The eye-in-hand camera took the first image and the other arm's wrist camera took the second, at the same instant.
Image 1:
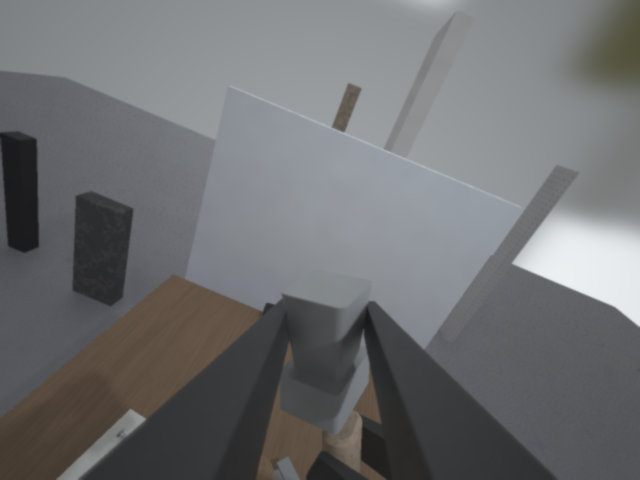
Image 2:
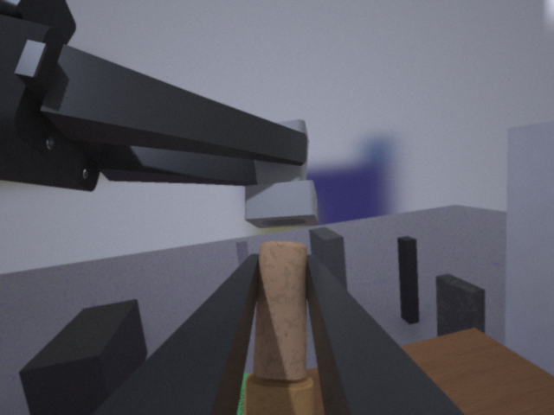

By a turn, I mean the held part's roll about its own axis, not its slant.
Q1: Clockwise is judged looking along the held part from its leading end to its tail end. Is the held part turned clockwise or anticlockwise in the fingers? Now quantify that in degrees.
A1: Anticlockwise, 27°
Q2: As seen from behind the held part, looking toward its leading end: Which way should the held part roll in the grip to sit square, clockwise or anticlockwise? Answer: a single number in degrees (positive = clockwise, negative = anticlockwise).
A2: -27
